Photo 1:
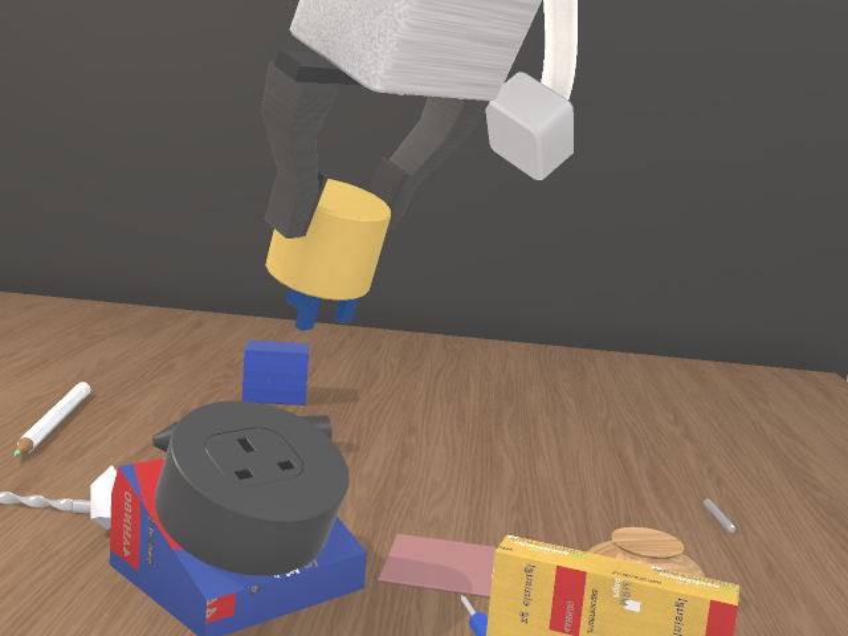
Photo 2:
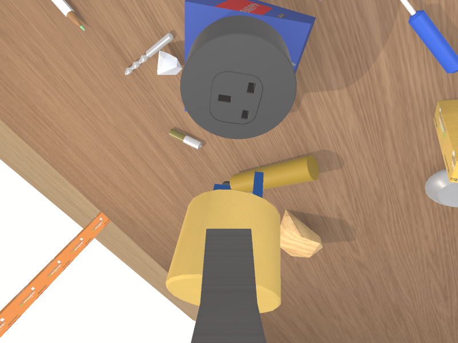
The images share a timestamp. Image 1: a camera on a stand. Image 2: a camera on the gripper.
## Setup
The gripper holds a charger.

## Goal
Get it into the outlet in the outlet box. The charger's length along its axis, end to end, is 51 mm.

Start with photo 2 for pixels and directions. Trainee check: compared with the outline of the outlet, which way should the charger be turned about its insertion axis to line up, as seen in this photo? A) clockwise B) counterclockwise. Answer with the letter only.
A
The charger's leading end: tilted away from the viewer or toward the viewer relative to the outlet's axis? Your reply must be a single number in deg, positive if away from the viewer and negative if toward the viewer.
+1
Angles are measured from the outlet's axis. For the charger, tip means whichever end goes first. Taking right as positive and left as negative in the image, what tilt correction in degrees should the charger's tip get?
-5°
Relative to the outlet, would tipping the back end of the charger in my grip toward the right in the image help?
Yes
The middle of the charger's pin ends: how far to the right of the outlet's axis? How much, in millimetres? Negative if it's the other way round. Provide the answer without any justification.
+3.0
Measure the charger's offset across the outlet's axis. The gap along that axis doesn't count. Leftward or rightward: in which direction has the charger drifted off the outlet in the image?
Rightward
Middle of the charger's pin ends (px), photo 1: [307, 313]
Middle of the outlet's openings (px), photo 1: [254, 455]
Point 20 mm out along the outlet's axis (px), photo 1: [267, 419]
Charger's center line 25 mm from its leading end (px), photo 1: [322, 257]
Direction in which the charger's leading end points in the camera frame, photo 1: [-0.28, 0.88, 0.39]
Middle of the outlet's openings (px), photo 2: [235, 100]
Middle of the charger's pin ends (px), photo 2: [237, 188]
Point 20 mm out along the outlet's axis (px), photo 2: [234, 117]
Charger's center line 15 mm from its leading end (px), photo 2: [233, 213]
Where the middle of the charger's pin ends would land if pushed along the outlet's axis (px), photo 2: [239, 101]
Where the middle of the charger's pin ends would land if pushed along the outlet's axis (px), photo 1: [257, 460]
